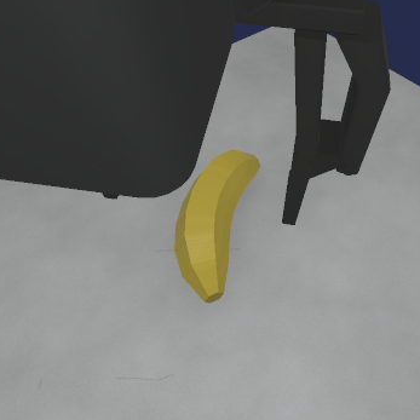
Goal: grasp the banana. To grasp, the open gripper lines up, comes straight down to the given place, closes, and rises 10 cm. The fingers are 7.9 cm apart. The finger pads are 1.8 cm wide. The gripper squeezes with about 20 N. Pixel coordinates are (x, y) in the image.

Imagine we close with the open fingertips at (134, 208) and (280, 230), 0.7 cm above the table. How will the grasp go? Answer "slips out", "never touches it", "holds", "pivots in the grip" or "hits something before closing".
holds
